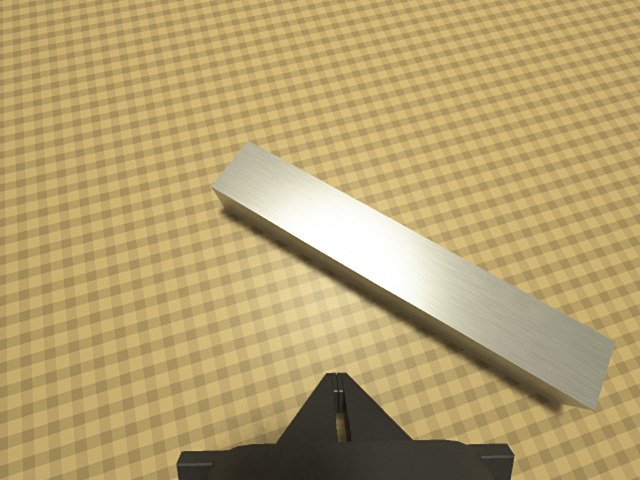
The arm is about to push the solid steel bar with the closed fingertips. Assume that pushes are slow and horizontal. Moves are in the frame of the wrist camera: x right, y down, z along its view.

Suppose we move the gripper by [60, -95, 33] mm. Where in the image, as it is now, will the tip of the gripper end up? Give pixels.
[431, 205]

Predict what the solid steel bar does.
It slides, and turns counterclockwise by about 35° (seen from above).

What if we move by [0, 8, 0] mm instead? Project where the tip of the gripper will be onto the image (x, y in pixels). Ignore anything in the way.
[336, 398]
